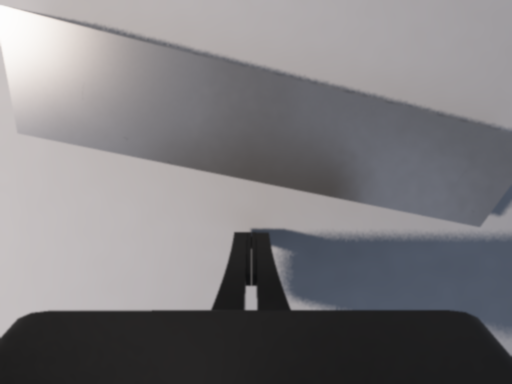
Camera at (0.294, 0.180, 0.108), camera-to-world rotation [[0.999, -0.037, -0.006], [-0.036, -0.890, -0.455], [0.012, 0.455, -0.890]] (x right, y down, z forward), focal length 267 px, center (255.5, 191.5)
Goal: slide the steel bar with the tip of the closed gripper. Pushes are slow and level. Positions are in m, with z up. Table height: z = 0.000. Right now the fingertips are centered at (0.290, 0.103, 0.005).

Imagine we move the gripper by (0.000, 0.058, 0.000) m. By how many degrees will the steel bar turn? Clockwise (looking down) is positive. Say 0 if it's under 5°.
15

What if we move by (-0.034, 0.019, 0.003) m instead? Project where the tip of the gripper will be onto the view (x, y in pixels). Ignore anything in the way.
(170, 206)

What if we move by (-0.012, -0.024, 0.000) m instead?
(229, 275)
